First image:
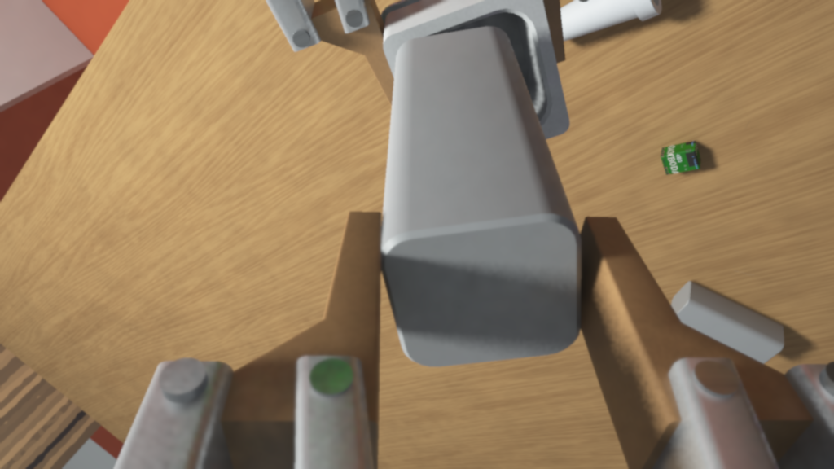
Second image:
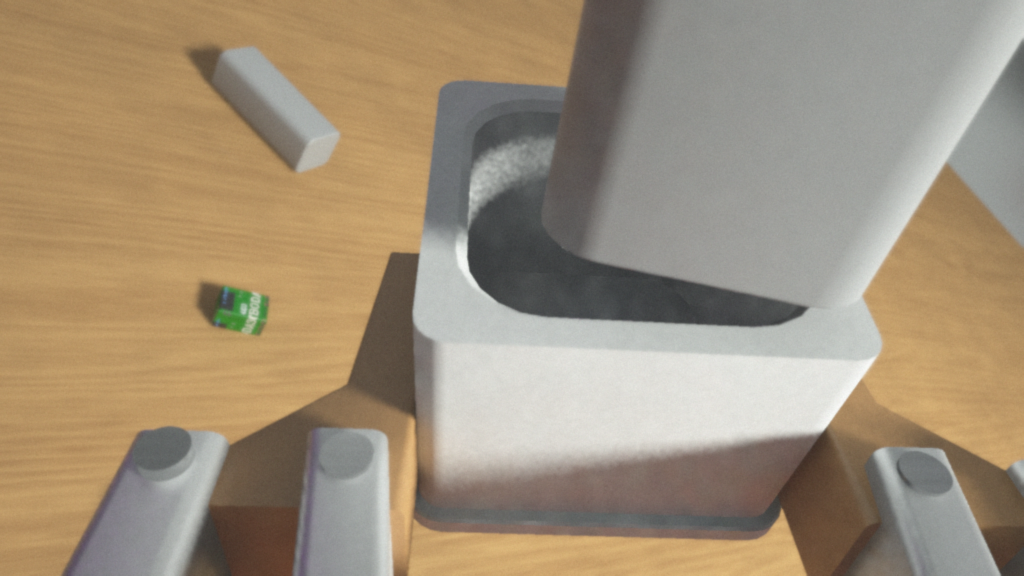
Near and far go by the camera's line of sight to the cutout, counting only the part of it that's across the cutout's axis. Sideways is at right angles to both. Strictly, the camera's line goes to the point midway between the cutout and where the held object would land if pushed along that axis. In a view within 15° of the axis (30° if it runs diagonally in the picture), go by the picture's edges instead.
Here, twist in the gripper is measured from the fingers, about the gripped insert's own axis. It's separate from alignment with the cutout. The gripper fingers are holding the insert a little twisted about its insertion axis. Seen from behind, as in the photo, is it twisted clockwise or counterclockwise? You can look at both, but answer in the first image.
Counterclockwise

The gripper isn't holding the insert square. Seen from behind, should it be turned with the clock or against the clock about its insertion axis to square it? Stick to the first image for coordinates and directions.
It should be turned with the clock.

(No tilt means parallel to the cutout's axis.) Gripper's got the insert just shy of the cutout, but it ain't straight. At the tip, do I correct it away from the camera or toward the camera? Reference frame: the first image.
Away

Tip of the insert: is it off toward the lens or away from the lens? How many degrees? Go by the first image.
Toward the lens, 4.5°

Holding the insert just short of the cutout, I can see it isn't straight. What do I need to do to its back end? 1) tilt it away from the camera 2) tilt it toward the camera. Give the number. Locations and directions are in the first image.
2

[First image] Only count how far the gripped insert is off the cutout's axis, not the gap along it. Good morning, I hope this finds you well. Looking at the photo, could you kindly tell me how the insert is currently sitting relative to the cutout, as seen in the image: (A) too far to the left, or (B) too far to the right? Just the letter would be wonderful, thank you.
A

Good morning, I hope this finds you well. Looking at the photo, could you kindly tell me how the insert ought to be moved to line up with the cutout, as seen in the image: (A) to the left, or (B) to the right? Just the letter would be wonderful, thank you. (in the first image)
B

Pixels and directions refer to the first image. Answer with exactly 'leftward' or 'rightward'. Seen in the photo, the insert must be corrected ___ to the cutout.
rightward

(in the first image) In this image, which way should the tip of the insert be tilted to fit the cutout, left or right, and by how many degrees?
Left, 3.5 degrees

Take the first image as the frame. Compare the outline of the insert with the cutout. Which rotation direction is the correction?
Counterclockwise

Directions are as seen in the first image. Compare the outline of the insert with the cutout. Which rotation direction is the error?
Clockwise

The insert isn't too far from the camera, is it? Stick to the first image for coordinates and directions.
No, it isn't.
